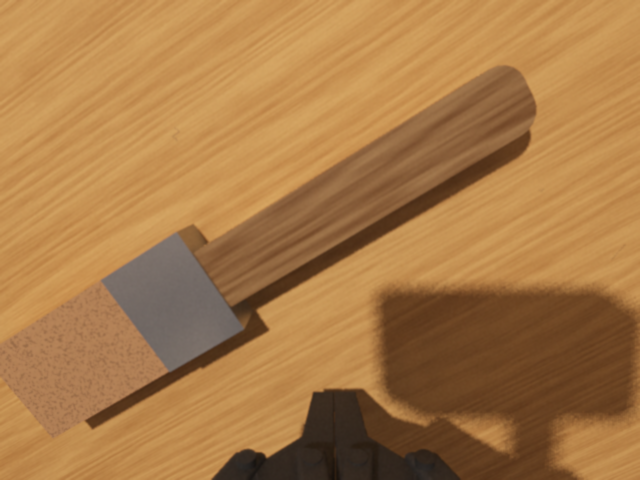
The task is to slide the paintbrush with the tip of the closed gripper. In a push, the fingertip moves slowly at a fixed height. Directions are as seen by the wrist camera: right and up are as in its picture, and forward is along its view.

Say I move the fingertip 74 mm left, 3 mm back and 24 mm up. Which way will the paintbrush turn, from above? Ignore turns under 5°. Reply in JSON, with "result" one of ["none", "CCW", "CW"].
{"result": "CW"}
